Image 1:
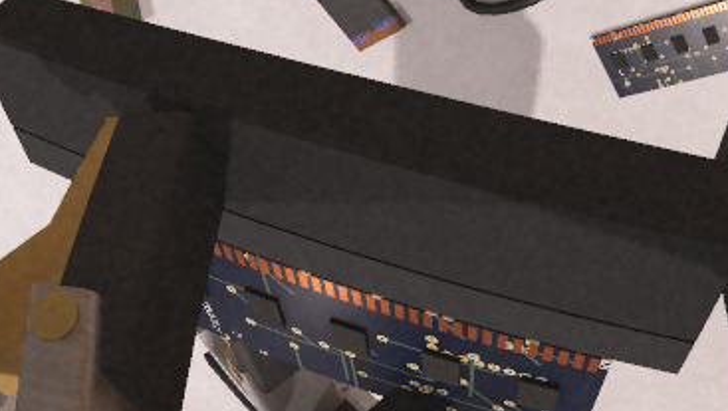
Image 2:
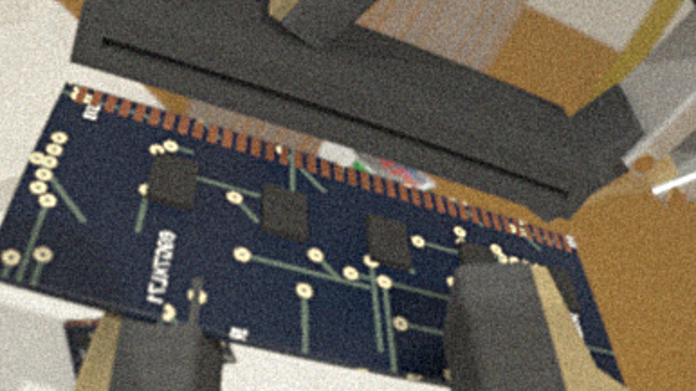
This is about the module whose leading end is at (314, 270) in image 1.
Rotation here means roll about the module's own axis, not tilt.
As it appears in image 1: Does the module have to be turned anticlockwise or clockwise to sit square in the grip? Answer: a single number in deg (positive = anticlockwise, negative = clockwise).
-25.0
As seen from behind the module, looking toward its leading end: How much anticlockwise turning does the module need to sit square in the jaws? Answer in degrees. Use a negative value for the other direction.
25.0
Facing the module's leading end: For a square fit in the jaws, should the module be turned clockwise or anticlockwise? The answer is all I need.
Clockwise
